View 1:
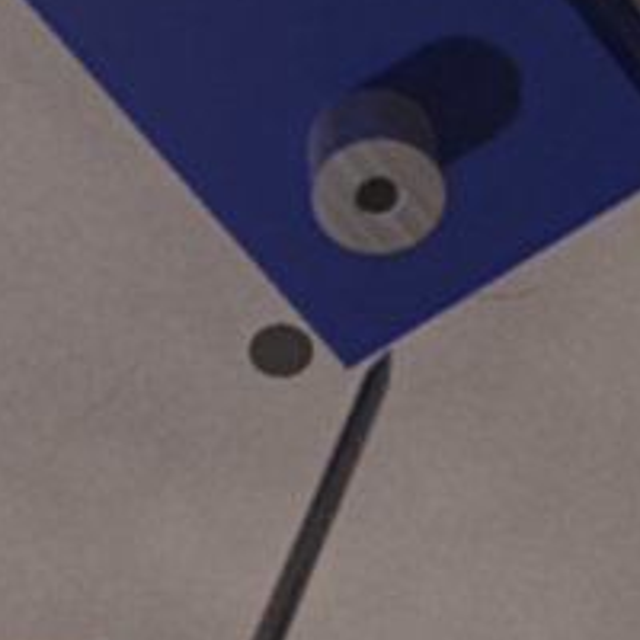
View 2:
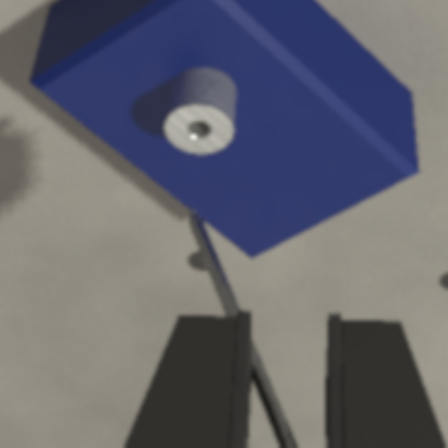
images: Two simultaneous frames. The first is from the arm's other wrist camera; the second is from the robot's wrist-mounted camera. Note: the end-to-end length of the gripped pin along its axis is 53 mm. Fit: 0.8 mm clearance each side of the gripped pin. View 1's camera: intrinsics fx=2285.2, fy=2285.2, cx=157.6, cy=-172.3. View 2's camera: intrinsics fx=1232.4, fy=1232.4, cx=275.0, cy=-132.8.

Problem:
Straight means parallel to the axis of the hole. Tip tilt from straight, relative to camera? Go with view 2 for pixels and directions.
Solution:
14° away from the camera.
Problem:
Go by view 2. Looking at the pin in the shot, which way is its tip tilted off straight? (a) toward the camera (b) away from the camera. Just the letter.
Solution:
b
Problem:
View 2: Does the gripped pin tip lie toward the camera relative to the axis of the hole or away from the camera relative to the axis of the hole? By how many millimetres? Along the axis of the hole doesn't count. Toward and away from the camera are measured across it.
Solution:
toward, 2.5 mm
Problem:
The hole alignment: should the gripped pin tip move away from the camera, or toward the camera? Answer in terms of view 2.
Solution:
away
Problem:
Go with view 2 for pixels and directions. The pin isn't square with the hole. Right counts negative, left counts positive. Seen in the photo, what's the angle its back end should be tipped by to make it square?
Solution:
18°
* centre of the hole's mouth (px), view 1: (378, 197)
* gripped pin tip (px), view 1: (389, 350)
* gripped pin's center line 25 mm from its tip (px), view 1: (282, 607)
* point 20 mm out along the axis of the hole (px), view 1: (396, 339)
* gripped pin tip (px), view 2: (189, 208)
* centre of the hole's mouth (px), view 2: (199, 129)
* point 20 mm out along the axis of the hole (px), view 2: (188, 231)
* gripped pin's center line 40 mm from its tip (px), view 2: (276, 416)
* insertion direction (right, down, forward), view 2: [0.03, -0.56, 0.82]
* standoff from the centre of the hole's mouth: 17.8 mm
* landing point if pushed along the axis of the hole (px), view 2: (199, 118)
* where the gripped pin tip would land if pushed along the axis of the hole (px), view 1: (374, 223)
